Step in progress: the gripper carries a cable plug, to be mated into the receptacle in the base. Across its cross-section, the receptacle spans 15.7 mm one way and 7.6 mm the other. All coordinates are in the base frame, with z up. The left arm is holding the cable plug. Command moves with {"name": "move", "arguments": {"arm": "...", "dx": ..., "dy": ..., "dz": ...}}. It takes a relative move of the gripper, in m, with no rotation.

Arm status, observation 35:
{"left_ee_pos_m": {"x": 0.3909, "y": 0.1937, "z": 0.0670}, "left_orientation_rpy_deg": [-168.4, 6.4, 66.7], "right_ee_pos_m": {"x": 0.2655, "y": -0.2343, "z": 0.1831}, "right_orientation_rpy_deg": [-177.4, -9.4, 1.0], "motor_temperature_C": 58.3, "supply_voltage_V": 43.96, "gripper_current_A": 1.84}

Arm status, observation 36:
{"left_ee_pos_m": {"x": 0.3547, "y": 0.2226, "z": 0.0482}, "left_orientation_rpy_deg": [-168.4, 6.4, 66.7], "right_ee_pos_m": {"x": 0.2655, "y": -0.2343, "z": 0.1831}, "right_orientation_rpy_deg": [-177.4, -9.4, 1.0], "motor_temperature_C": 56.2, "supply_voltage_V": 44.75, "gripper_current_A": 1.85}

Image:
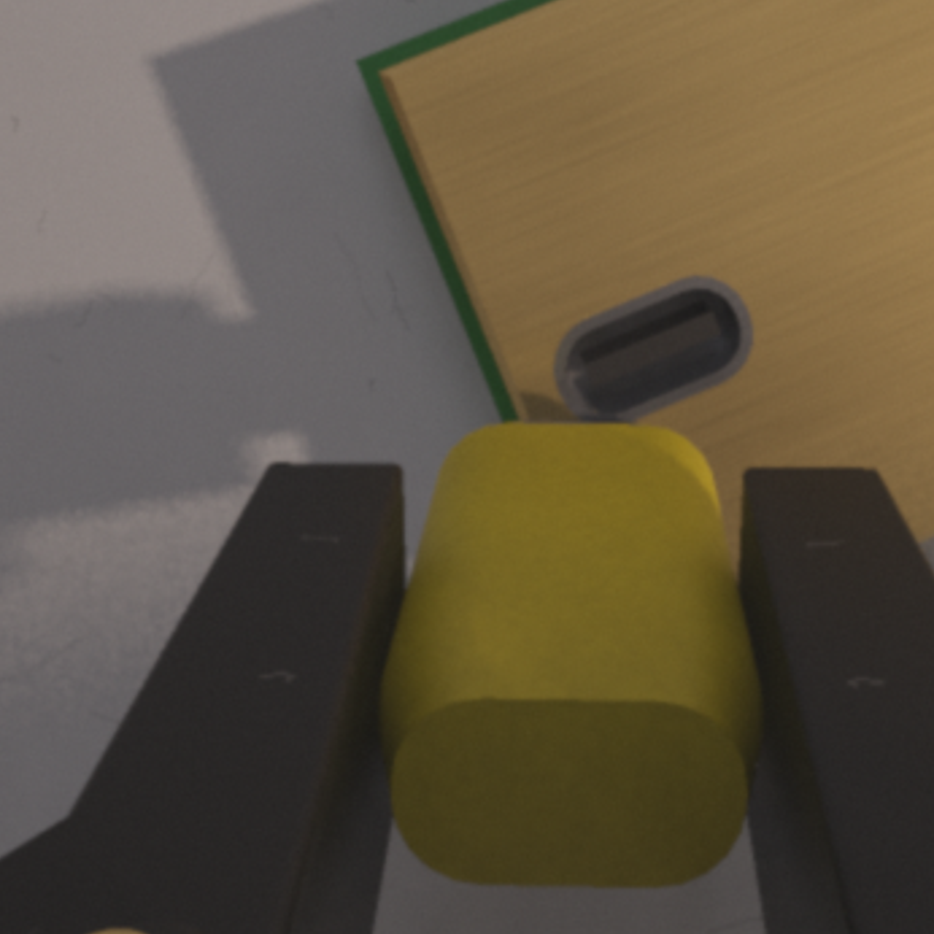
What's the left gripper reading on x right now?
0.3547 m

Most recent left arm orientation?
[-168.4, 6.4, 66.7]
